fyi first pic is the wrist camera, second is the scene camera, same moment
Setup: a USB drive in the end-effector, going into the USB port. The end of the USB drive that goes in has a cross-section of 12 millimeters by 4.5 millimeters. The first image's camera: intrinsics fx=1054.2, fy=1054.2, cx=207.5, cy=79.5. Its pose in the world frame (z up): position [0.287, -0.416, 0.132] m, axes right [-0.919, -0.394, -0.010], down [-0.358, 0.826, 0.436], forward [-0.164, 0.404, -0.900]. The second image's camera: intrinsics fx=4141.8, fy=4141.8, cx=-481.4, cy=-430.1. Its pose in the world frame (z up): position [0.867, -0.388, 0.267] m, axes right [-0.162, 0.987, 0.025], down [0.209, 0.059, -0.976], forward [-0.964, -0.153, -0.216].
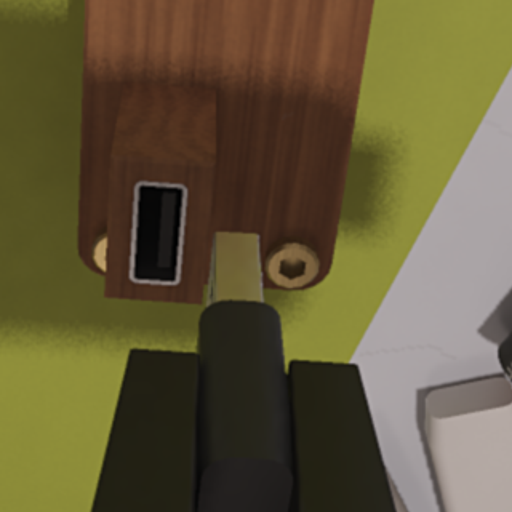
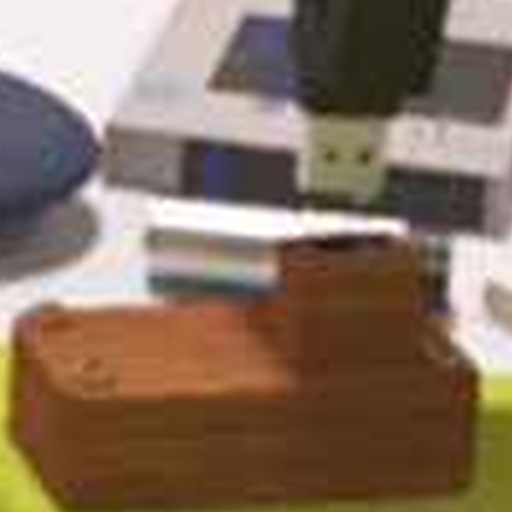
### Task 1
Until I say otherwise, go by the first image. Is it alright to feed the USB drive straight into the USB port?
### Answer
Not yet. Tilt the USB drive's back end 4 degrees nearer to the camera, pivoting on its leading end. Shift the USB drive 7.9 mm to the left and 0.9 mm nearer to the camera. Then guide it straight in.
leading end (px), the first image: (230, 277)
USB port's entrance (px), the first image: (157, 234)
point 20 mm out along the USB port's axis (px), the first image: (146, 359)
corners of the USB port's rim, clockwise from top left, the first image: (138, 184), (183, 187), (175, 282), (133, 279)
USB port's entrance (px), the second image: (349, 244)
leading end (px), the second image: (337, 187)
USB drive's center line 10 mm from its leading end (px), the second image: (345, 124)
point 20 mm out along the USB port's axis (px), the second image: (358, 117)
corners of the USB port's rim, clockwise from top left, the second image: (305, 239), (382, 236), (393, 248), (316, 251)
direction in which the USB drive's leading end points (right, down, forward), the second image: [-0.09, 0.98, 0.18]
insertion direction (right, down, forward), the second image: [-0.03, 0.98, 0.22]
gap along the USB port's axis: 5.9 mm
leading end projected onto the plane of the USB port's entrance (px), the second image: (334, 224)
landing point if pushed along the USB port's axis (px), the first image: (230, 244)
